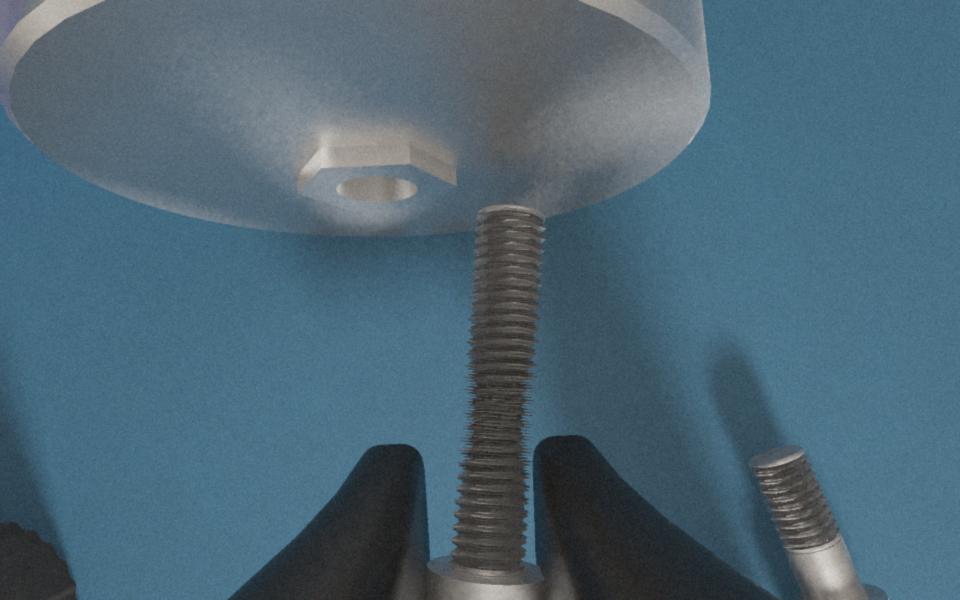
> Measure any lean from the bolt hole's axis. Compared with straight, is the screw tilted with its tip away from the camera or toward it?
It's tilted with its tip away from the camera.

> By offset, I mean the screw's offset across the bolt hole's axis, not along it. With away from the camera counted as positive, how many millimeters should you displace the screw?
-4.6 mm

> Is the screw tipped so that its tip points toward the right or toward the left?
Its tip points toward the right.

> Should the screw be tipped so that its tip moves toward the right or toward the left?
Its tip should move toward the left.

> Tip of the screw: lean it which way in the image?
Left

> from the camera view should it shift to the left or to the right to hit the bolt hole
to the left

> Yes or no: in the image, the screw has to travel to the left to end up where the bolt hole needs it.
Yes

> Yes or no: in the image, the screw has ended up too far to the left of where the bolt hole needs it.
No
